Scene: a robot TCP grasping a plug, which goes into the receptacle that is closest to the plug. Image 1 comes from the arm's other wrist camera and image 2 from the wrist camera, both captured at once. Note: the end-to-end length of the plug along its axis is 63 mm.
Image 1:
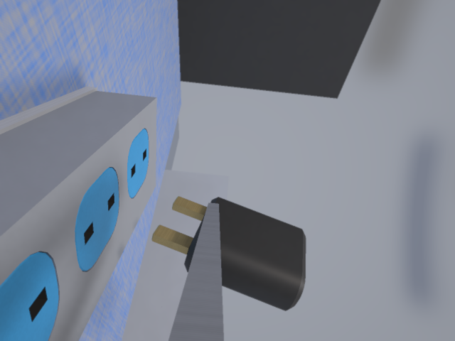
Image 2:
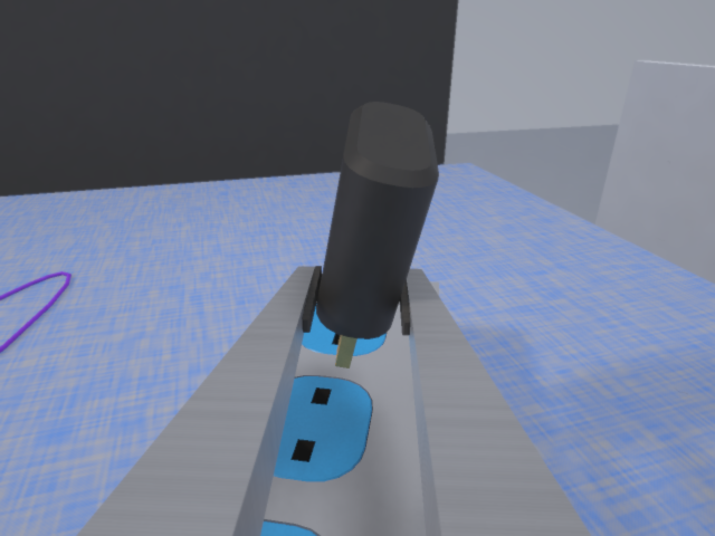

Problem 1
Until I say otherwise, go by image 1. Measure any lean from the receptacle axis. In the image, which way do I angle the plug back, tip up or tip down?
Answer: Tip down

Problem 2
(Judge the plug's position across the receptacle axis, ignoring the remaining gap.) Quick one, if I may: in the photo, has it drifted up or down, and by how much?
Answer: Up, 2.5 mm

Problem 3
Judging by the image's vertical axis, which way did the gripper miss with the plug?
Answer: Up

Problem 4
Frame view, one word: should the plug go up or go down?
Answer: down

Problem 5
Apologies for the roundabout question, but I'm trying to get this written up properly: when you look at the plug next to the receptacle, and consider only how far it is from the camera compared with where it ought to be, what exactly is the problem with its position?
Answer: It's too far from the camera

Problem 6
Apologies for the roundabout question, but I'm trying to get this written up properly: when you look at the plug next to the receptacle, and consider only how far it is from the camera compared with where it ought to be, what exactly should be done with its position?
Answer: Move it closer to the camera
